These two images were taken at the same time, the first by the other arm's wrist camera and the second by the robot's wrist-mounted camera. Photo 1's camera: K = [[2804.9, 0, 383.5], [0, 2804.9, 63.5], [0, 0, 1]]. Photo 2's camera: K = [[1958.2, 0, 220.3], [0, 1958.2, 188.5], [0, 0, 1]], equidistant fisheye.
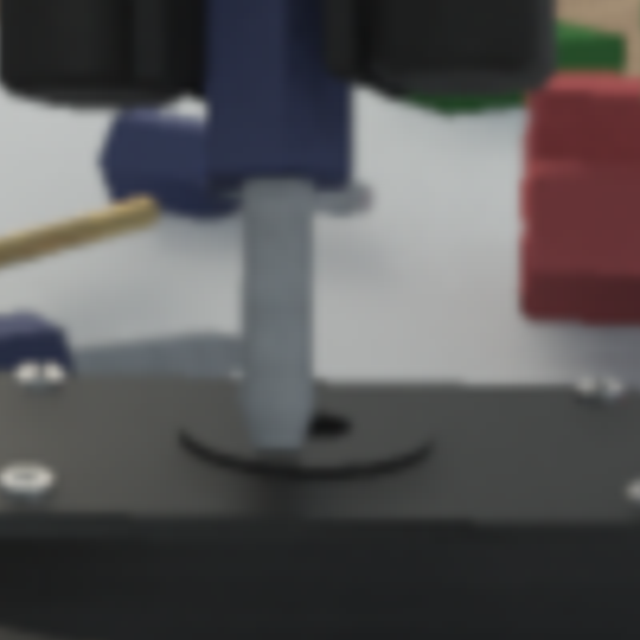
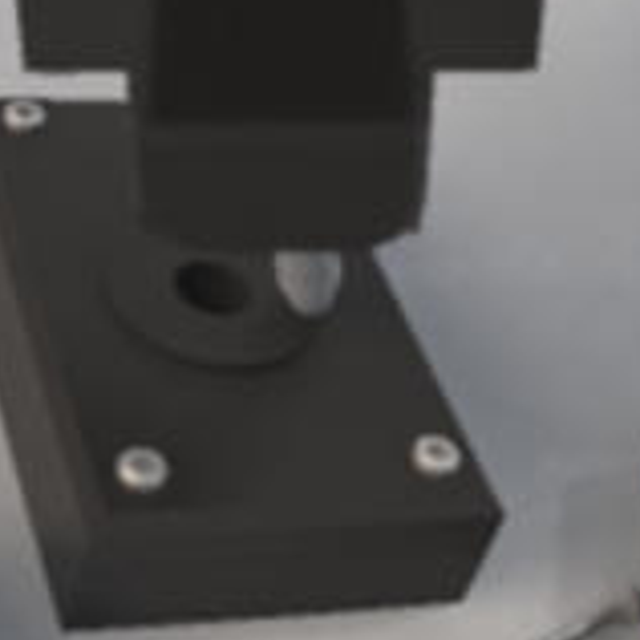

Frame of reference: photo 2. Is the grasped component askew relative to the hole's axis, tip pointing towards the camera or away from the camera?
away
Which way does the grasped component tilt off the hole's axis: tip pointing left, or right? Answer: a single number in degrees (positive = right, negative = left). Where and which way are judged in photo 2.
18
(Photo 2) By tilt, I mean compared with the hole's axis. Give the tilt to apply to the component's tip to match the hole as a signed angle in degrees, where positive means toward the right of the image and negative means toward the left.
-18°
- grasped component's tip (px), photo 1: [277, 449]
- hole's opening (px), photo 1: [306, 425]
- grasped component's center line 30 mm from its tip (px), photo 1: [278, 66]
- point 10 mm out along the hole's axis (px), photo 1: [311, 304]
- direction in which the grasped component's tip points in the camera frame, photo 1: [0.00, 0.98, -0.20]
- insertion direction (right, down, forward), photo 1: [-0.05, 0.98, 0.18]
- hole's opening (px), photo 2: [212, 287]
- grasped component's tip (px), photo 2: [312, 300]
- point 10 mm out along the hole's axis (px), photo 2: [239, 202]
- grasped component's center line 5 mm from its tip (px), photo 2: [307, 263]
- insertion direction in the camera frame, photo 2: [-0.24, 0.77, 0.59]
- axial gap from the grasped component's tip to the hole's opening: 1 mm
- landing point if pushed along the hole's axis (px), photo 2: [310, 307]
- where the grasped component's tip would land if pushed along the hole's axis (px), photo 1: [276, 459]
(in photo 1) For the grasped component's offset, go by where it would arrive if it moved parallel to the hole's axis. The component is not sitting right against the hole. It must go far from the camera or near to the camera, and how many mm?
Far from the camera, by 9 mm.
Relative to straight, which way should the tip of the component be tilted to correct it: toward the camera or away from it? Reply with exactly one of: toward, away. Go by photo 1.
away
